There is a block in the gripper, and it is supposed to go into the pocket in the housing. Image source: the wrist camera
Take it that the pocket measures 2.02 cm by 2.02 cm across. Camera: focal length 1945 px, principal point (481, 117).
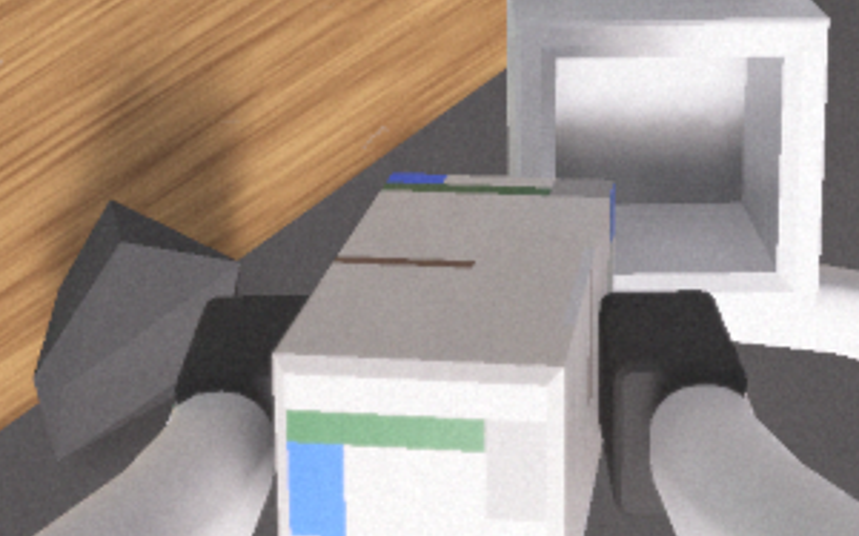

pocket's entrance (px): (670, 171)
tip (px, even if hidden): (504, 278)
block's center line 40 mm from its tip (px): (422, 488)
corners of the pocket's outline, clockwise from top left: (557, 62), (786, 59), (779, 277), (556, 280)
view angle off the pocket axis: 18°
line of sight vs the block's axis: 21°
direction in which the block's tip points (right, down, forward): [0.14, -0.25, 0.96]
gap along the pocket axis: 13.7 mm
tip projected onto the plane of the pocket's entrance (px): (499, 227)
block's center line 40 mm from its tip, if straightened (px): (525, 492)
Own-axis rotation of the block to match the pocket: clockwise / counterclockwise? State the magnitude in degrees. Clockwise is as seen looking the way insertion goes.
0°
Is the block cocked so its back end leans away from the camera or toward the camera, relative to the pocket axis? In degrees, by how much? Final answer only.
toward, 2°
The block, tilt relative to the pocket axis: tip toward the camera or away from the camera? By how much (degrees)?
away, 2°
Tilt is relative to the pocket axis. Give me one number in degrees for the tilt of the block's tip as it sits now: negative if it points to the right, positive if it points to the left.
-9°
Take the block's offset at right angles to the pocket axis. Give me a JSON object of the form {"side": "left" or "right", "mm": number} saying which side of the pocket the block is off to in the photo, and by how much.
{"side": "left", "mm": 15.9}
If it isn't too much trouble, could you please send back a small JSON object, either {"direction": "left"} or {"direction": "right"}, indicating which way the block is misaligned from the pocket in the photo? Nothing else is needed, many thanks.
{"direction": "left"}
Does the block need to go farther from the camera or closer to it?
Closer to the camera, by 1.3 mm.
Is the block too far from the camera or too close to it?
Too far from the camera, by 1.3 mm.
